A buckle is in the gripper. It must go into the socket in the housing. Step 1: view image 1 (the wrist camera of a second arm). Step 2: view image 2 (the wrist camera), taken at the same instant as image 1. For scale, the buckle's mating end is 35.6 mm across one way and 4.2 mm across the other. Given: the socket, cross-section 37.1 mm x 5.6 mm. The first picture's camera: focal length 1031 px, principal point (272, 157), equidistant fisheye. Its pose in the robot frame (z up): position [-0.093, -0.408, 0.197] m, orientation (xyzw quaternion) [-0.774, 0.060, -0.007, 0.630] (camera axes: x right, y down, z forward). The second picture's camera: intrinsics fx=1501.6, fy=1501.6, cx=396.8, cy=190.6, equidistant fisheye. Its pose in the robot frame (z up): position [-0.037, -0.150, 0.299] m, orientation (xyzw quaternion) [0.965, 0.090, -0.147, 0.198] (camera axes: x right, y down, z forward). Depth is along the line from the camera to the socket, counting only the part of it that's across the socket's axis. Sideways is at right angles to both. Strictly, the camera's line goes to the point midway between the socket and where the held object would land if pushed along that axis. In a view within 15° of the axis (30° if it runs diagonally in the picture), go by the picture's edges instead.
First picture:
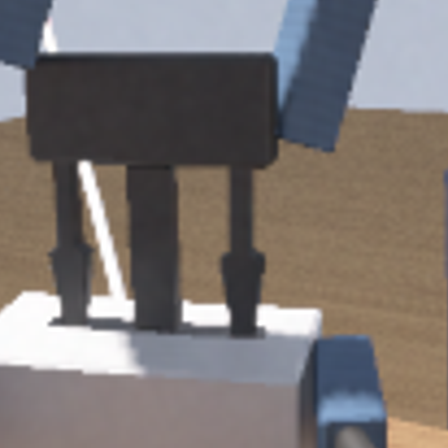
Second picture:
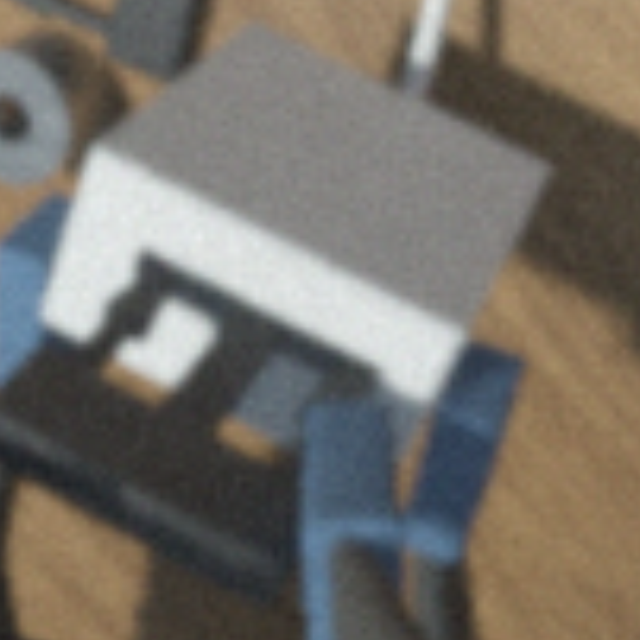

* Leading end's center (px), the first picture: (158, 327)
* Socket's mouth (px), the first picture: (155, 327)
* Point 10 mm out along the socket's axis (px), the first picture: (152, 269)
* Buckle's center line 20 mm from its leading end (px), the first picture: (153, 209)
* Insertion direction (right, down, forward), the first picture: [0.01, 0.98, 0.21]
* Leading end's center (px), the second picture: (257, 327)
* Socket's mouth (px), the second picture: (255, 322)
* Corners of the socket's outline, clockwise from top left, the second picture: (139, 243), (386, 369), (371, 401), (128, 276)
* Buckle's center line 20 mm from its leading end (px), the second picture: (200, 402)
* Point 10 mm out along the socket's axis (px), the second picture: (227, 357)
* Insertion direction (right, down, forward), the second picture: [0.27, -0.38, 0.88]
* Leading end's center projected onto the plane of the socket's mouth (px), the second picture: (258, 326)
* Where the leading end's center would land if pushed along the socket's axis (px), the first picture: (158, 328)
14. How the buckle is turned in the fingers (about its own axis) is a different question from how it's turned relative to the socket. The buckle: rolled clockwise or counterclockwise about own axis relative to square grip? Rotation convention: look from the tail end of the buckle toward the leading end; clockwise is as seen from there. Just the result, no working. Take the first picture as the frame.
Clockwise
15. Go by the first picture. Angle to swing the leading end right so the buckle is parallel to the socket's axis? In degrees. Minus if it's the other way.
0
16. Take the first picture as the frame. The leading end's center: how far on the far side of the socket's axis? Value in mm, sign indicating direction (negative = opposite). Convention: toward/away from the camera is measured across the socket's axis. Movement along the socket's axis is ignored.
-1
